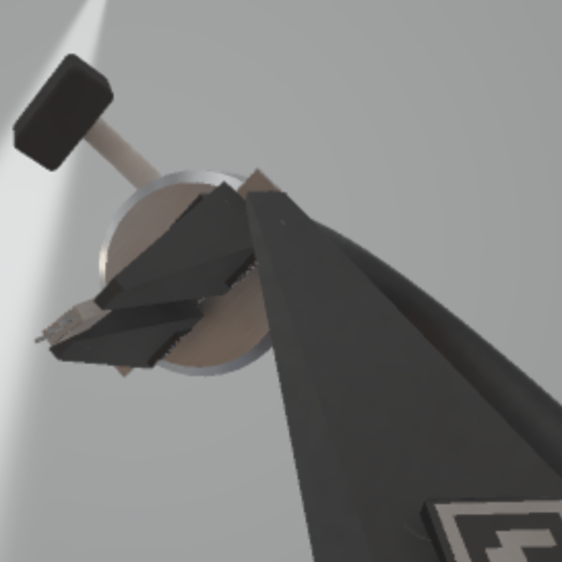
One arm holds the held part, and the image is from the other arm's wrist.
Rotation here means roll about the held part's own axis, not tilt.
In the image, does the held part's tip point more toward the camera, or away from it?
Toward
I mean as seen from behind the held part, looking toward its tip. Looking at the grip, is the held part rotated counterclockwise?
Yes
